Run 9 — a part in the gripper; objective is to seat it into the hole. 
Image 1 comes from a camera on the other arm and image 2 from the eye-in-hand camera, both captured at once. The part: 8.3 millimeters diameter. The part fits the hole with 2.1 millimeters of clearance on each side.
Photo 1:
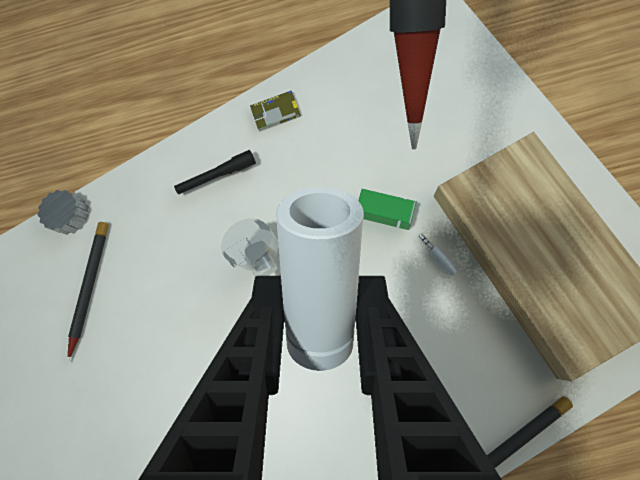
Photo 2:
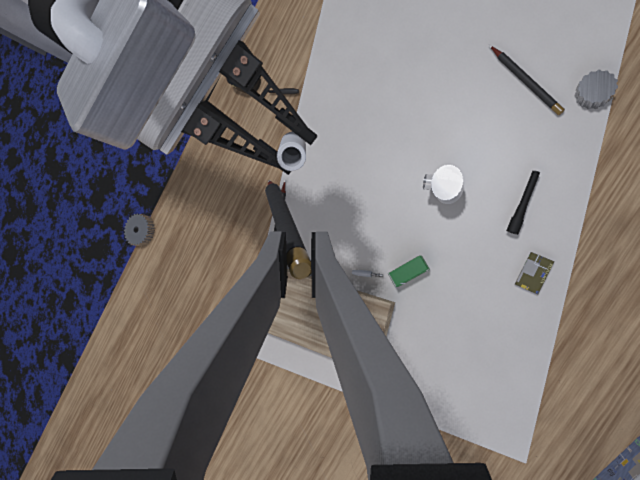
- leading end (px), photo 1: (414, 148)

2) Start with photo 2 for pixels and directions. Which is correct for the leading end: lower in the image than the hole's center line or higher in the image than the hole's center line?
lower

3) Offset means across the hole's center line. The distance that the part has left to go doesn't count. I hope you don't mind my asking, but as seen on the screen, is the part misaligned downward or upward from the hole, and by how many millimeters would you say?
Downward, 10.7 mm
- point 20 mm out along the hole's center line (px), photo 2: (290, 163)
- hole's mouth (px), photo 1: (319, 209)
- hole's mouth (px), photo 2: (291, 156)
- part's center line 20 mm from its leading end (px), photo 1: (417, 21)
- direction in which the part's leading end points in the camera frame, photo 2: [-0.23, -0.42, 0.88]

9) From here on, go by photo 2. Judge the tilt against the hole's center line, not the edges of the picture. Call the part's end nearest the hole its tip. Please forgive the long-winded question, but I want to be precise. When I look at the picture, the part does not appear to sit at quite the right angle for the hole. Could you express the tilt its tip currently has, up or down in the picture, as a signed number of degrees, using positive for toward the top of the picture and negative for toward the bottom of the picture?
+2°

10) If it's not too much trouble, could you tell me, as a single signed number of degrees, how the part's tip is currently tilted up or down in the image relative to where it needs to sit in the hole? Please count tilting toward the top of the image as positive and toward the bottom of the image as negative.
+2°
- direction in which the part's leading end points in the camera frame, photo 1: [0.09, 0.86, 0.50]
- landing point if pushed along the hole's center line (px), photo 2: (271, 174)
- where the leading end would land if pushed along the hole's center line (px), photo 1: (403, 220)
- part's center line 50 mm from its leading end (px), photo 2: (280, 210)
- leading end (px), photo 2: (269, 180)

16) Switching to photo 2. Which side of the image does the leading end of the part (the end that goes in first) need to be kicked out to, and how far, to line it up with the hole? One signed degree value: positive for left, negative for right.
-10°

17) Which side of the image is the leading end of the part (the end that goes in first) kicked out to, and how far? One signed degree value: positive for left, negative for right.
10°

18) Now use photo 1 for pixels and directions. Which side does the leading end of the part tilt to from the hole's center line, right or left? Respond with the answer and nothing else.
right
